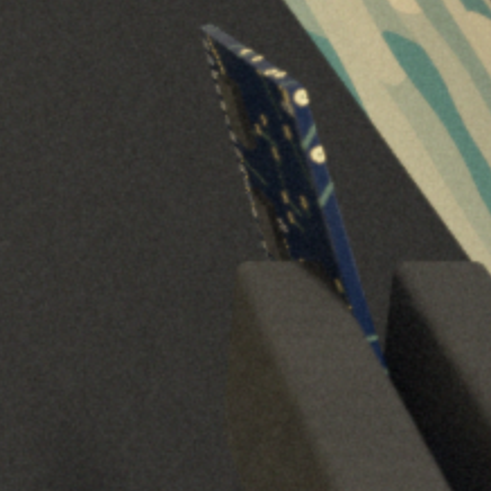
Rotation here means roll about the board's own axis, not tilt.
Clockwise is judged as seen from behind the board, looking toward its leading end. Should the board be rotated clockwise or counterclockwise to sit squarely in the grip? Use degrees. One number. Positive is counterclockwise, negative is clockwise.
-16
